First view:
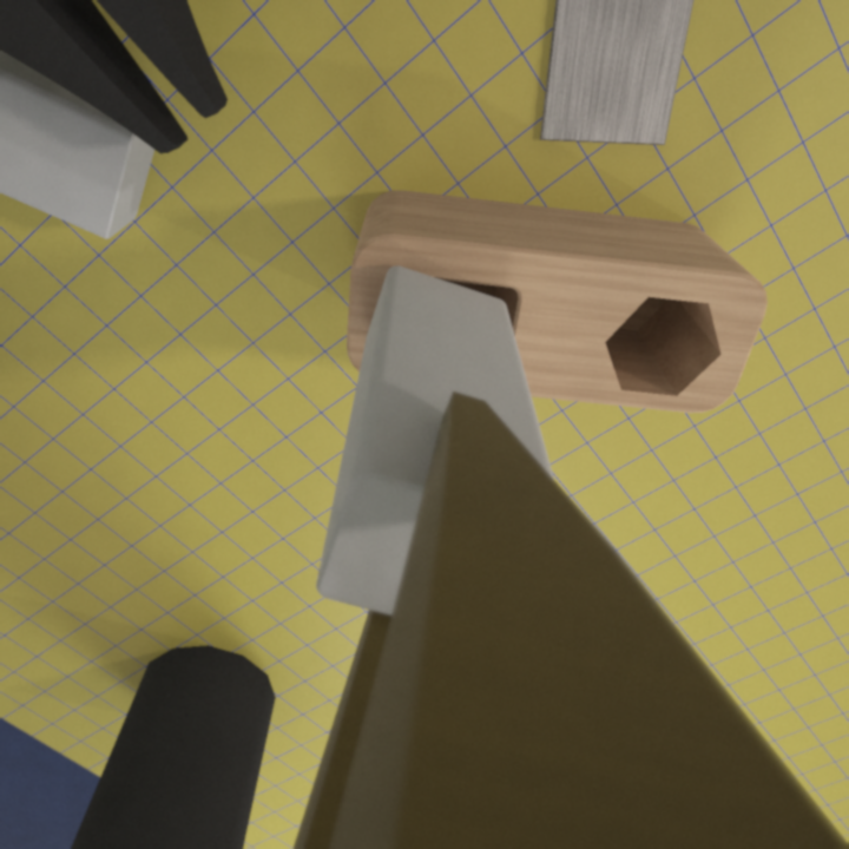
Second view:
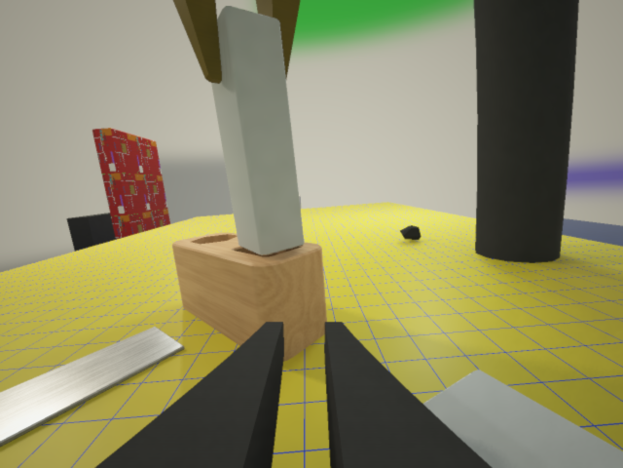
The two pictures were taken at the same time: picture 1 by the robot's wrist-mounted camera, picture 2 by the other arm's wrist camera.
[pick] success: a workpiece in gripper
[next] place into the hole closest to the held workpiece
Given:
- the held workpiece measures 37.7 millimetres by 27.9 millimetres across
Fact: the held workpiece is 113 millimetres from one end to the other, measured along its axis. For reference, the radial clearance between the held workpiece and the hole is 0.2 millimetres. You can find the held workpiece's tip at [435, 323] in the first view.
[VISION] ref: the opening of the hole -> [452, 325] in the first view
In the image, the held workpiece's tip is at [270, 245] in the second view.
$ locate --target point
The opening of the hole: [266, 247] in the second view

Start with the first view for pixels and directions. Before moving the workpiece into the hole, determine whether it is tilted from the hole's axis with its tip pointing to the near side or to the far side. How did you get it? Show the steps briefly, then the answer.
If it were straight, the workpiece would be seen about 23° from end-on
It's seen about 21° from end-on
Its rear end leans 23 - 21 = 2° to the near side, so its tip points to the far side
So: Far side
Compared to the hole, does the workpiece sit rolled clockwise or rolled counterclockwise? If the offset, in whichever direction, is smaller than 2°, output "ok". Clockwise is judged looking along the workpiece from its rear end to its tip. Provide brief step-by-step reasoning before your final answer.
Across its tip, its midline runs from [378, 305] to [490, 341]
Matched to the hole, that would run from [376, 317] to [493, 330]
So it's rolled about 12° clockwise
So: Clockwise
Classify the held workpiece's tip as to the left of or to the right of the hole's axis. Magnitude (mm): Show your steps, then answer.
Tip at [435, 323], hole at [452, 325]
Gap along the axis ≈ 2.3 mm
Pushed straight in, it lands at [435, 320]
Its miss has a component of 16.5 px left
Scale that way ≈ 3.22 px/mm
Offset = 16.5 / 3.22 = 5.1 mm
So: Left, 5.1 mm
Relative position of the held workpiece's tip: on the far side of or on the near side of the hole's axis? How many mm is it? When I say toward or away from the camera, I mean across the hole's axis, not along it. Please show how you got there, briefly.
The first view: tip at [435, 323], hole at [452, 325]
The second view: tip at [270, 245], hole at [266, 247]
Let g be the gap along the axis, d the offset away from the first view's camera, and s the offset to the right in the first view
s ≈ -5.1 mm
In the first view it looks -1.0 mm out along the axis: 0.4 g + 0.92 d + 0.03 s = -1.0
In the second view it looks 1.2 mm out along the axis: 0.98 g + 0.15 d + 0.15 s = 1.2
Solving: g = 2.3 mm, d = -1.9 mm
So: Near side, 1.9 mm
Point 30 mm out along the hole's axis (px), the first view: [454, 369]
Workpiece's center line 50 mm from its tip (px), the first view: [436, 397]
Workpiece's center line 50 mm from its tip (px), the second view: [258, 159]
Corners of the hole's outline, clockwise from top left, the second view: [230, 249], [266, 240], [304, 245], [267, 257]
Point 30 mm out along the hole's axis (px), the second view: [261, 199]
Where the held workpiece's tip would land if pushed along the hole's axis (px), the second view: [270, 248]
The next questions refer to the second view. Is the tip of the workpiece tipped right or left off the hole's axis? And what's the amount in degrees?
Right, 2°
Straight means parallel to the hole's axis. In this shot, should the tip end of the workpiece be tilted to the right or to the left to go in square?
It should be tilted to the left.
